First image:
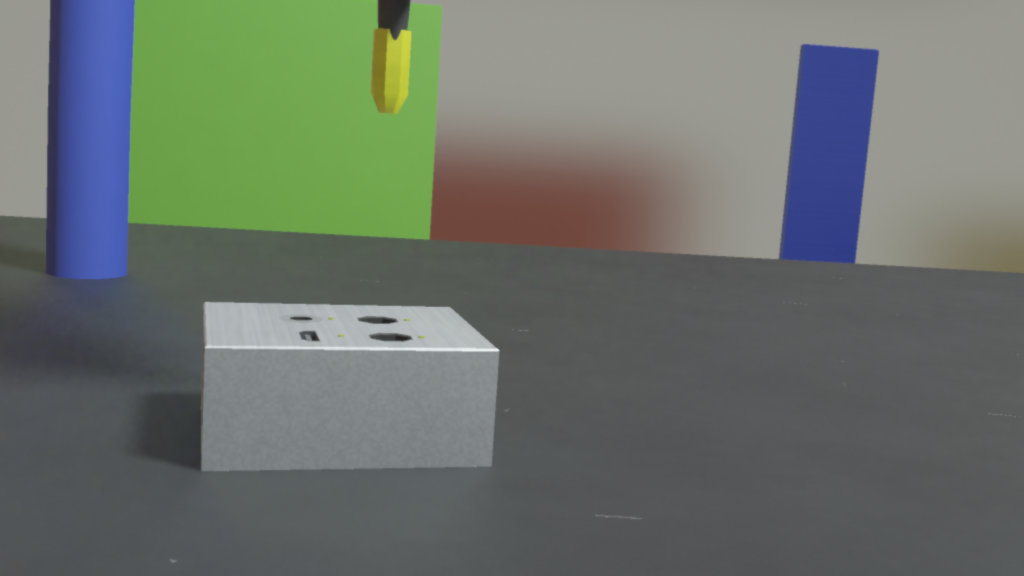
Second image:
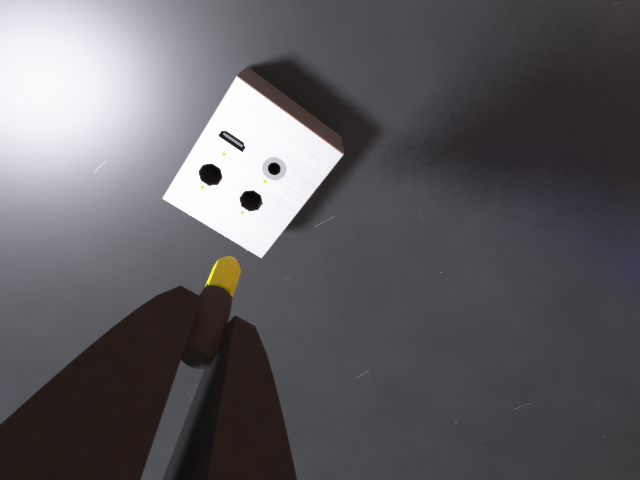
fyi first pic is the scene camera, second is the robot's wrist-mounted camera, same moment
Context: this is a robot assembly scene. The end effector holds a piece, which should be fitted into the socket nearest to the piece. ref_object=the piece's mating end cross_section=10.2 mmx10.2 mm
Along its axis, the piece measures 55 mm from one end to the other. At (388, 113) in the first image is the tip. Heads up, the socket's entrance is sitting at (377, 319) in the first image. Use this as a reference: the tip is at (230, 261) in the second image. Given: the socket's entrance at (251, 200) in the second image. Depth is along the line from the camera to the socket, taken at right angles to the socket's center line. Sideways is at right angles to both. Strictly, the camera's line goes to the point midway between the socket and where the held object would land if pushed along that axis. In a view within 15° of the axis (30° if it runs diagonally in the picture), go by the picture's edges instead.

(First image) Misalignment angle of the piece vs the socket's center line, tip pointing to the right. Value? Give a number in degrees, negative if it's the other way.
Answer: 0
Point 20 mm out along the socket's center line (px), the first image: (381, 253)
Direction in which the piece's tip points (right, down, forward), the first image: [-0.07, 0.99, 0.15]
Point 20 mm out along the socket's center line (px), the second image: (245, 217)
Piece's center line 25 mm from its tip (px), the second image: (216, 297)
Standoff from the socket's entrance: 61 mm
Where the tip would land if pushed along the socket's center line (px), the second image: (251, 201)
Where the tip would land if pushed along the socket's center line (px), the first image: (377, 319)
